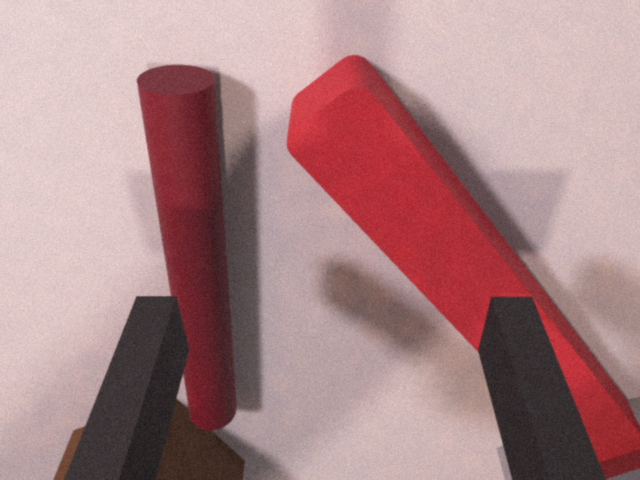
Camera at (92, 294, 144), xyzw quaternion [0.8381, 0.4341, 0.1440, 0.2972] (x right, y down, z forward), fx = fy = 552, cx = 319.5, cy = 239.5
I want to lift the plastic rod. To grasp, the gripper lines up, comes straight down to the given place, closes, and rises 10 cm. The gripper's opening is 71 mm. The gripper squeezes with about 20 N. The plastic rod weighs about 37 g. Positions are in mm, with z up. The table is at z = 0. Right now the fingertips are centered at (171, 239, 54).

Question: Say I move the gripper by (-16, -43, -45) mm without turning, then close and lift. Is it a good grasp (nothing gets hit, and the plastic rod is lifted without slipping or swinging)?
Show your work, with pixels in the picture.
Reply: Open fingertips: (79, 241) and (303, 240)
Their height above the table: 9 mm
Way in: clear.
The fingers overlap it by 10 mm from their tips.
Width at the pads: 19 mm
Once gripped, the pads press on it head-on.
Weight: about 37 g
Center of mass: (199, 284), 17 mm horizontally from the middle of where it's gripped
The pads can hold that.
Answer: Yes
